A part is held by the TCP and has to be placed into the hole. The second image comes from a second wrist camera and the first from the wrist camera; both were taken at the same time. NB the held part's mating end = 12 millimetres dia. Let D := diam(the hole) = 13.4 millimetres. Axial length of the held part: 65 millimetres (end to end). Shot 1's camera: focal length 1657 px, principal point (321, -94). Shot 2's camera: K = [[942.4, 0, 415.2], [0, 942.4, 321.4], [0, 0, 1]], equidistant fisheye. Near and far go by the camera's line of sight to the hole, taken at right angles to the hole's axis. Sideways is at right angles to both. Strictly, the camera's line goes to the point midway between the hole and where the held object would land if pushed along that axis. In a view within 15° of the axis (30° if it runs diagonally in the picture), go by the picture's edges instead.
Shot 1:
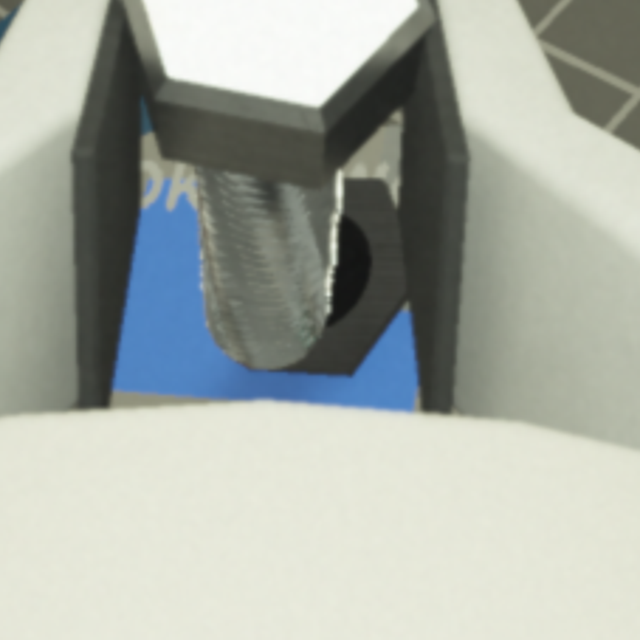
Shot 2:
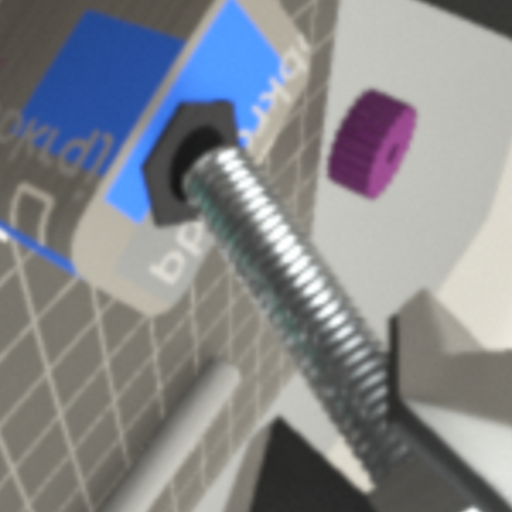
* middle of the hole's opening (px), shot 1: (313, 270)
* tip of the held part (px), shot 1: (266, 312)
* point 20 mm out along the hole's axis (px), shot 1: (224, 195)
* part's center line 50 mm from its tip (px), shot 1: (270, 82)
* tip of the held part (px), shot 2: (217, 172)
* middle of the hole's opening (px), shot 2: (197, 164)
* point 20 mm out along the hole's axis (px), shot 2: (292, 205)
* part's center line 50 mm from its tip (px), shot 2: (399, 445)
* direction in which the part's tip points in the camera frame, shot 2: [-0.55, -0.76, 0.34]
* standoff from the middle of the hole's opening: 10.4 mm
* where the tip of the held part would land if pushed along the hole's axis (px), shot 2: (168, 150)
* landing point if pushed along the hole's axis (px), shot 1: (311, 347)

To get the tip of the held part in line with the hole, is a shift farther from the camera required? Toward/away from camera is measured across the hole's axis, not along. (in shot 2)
yes

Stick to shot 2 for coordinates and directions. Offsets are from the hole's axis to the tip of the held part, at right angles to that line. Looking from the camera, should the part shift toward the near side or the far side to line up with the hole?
Far side

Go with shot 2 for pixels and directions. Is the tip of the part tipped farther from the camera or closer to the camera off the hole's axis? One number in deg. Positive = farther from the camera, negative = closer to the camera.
3

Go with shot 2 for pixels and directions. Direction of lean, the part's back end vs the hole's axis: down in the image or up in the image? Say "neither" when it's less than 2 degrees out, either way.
down

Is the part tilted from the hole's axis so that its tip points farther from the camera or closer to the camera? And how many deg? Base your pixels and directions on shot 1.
farther, 22 degrees

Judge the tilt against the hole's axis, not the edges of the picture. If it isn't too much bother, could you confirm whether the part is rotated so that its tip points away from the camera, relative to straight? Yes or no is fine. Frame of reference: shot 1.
Yes
